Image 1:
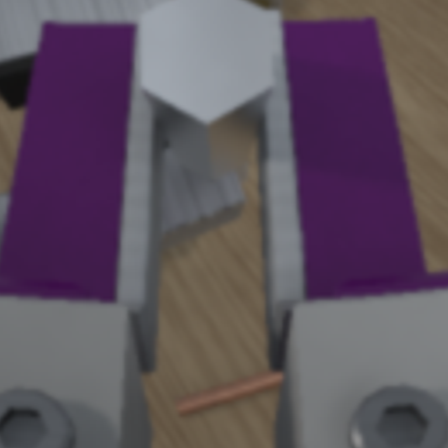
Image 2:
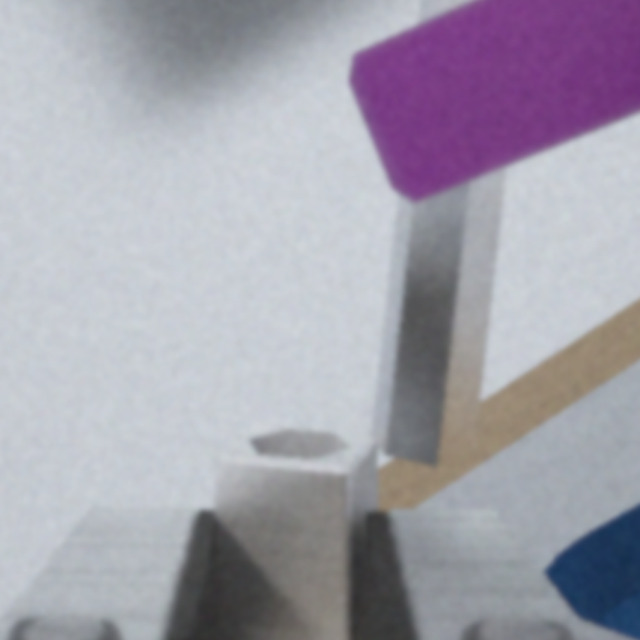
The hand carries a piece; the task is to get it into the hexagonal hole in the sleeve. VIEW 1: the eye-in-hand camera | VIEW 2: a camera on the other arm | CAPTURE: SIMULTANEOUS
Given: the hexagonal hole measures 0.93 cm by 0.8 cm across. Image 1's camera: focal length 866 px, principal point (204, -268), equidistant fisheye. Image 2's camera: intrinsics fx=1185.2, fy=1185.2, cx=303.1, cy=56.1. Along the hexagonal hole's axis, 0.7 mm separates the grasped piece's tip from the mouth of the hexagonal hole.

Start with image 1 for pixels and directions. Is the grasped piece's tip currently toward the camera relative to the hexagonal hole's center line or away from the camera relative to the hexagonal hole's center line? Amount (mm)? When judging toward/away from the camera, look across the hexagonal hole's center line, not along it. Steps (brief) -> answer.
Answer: Image 1: leading end at (212, 143), hexagonal hole at (210, 56)
Image 2: leading end at (421, 447), hexagonal hole at (298, 443)
Let g be the gap along the axis, d the offset away from image 1's camera, and s the offset to the right in image 1
s ≈ 0.0 mm
In image 1 it looks -10.0 mm out along the axis: 0.33 g + 0.94 d = -10.0
In image 2 it looks -0.3 mm out along the axis: 0.96 g + 0.09 d + 0.27 s = -0.3
Solving: g = 0.7 mm, d = -10.9 mm
=> Toward, 10.9 mm

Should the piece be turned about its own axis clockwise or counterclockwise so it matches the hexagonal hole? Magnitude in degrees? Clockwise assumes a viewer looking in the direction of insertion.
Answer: Counterclockwise, 2 deg

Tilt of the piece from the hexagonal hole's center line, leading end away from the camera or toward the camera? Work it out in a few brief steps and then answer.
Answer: If it were straight, the piece would be seen about 13° from end-on
It's seen about 7° from end-on
Its tail end leans 13 - 7 = 6° toward the camera, so its leading end points away from the camera
=> Away

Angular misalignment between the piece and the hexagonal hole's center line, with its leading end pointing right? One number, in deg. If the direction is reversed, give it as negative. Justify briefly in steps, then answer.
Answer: Leading end at (212, 143)
30 mm back along its center line: (209, 100)
If it were straight, that would be at (210, 58)
The difference has a component of 1.7 px left
At about 12.69 px/mm, that's 1.7 / 12.69 = 0.1 mm
Its tail end leans asin(0.1 / 30) = 0° that way
=> 0
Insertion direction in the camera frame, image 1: [0.01, 0.65, 0.76]
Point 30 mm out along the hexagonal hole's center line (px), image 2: (298, 95)
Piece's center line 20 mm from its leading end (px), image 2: (448, 209)
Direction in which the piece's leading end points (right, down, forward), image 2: [-0.11, 0.99, 0.01]
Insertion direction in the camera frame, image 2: [0.00, 1.00, -0.03]
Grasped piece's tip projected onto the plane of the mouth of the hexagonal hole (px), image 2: (421, 455)
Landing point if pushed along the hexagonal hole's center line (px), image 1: (212, 145)

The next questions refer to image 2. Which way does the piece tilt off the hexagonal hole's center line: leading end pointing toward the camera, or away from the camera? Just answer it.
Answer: Away

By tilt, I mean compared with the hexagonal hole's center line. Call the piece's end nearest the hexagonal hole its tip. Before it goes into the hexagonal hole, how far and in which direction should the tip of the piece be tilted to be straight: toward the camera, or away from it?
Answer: 2° toward the camera
